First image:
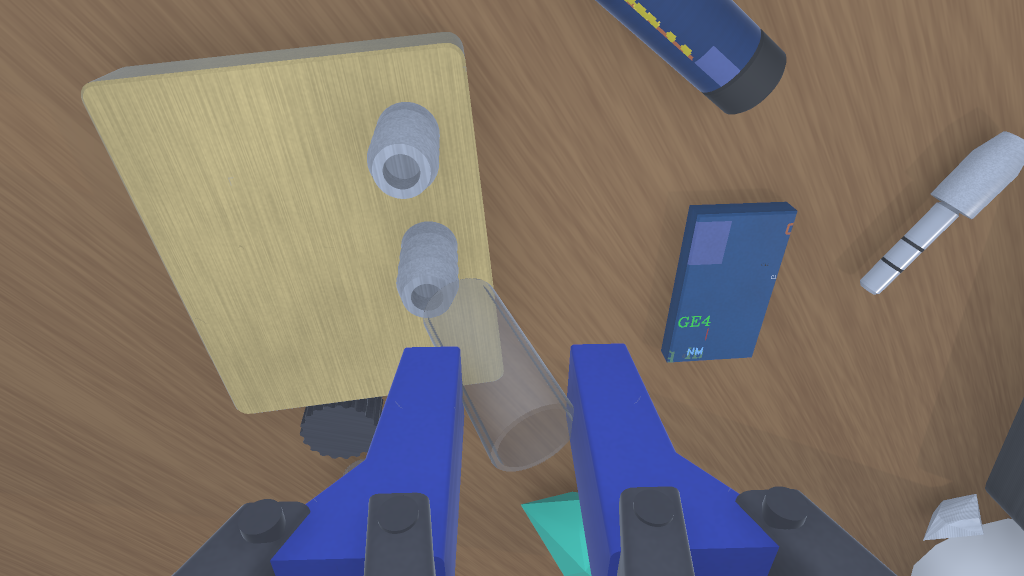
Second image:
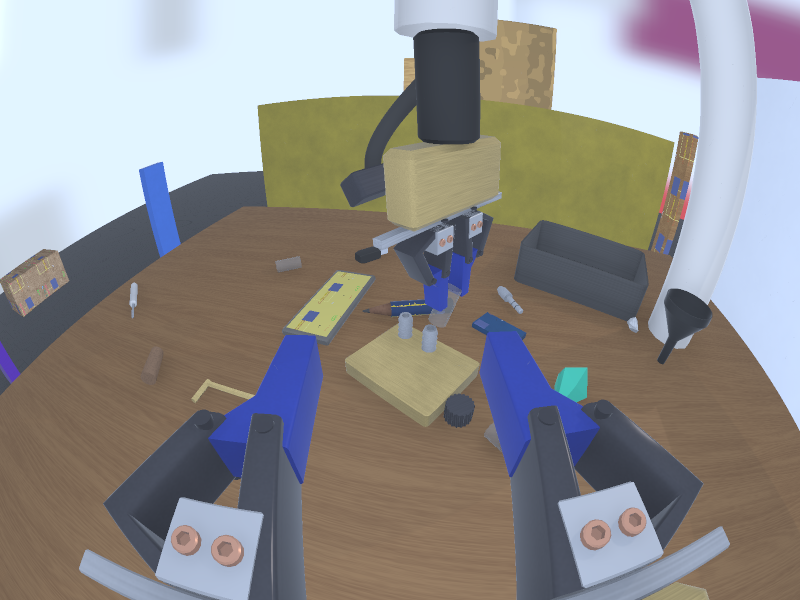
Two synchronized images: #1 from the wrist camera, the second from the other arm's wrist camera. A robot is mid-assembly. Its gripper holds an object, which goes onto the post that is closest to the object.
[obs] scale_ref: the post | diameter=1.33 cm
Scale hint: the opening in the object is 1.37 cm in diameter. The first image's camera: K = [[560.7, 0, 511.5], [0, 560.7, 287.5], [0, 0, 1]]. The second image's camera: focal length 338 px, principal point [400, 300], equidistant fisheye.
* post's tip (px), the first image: [427, 297]
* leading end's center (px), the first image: [460, 309]
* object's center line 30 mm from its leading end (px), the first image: [525, 420]
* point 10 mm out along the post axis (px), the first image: [425, 326]
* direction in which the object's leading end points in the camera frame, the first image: [-0.42, -0.59, 0.69]
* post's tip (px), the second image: [430, 328]
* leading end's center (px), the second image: [436, 322]
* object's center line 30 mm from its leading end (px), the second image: [450, 291]
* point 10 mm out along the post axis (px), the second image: [431, 318]
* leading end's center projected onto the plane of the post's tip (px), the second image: [436, 325]
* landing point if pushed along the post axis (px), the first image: [459, 300]
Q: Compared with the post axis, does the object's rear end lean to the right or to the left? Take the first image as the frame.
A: right
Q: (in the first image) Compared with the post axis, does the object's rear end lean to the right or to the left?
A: right
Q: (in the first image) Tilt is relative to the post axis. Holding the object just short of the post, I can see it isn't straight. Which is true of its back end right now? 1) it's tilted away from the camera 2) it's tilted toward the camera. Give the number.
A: 1
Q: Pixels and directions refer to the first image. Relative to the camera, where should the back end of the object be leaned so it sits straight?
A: Toward the camera
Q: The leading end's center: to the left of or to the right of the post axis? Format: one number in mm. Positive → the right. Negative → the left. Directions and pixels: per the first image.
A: +7
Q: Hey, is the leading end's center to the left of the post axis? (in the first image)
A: no
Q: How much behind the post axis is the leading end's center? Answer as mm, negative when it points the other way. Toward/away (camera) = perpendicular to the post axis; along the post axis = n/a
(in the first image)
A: +1
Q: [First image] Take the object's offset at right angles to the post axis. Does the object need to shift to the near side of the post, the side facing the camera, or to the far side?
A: near
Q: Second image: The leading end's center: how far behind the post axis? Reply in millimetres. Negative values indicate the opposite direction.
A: +5
